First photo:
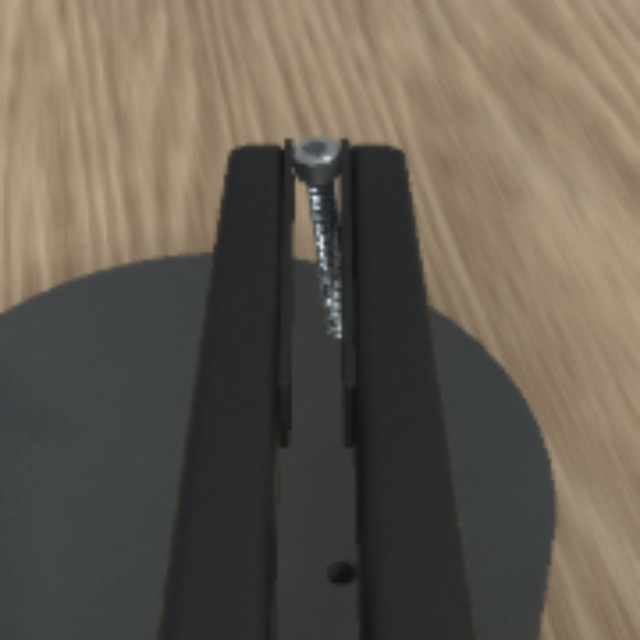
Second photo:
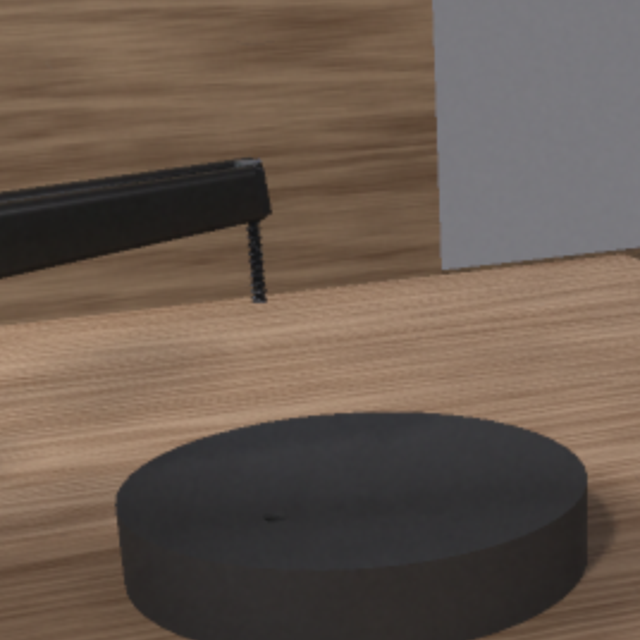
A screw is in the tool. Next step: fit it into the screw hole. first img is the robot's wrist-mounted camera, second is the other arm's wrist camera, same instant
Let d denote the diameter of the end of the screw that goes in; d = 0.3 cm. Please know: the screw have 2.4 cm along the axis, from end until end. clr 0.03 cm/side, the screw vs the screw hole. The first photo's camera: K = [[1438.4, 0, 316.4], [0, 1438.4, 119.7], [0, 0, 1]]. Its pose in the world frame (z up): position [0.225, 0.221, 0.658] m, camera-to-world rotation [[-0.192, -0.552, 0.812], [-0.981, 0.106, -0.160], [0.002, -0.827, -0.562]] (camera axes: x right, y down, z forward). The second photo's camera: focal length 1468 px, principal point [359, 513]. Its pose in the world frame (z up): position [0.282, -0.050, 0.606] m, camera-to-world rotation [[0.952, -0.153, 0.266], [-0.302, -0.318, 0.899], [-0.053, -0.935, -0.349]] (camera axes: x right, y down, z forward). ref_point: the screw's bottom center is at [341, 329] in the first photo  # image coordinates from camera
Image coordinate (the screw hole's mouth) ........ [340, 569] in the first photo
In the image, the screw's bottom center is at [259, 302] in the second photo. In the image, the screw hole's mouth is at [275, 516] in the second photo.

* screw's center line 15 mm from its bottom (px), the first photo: [325, 221]
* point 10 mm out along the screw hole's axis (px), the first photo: [341, 515]
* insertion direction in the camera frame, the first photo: [0.00, 0.83, 0.56]
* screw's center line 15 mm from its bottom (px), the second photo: [252, 215]
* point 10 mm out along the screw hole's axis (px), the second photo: [271, 465]
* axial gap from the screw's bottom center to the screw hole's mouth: 39.6 mm
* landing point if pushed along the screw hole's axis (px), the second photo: [276, 515]
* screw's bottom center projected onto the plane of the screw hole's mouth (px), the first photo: [337, 568]
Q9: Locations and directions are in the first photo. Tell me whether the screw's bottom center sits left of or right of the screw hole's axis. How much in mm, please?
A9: 0.4 mm left
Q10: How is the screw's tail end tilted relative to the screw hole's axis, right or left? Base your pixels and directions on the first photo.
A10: left
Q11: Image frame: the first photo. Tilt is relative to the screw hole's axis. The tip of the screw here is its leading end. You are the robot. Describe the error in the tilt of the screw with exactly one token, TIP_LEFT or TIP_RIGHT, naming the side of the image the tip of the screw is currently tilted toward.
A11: TIP_RIGHT
